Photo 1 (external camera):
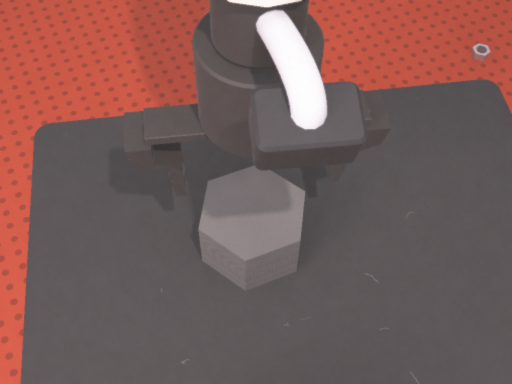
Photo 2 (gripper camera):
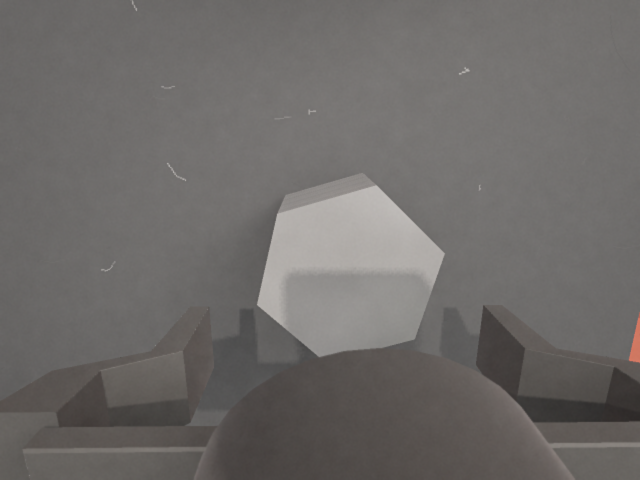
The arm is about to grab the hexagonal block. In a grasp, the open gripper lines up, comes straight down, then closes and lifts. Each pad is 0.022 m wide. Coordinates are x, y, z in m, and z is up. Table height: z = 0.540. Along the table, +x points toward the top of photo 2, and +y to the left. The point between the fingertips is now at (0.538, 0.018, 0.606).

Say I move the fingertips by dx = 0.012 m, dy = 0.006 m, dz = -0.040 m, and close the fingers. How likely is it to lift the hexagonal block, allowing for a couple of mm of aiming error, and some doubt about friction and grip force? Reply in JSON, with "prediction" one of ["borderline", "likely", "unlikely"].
{"prediction": "borderline"}
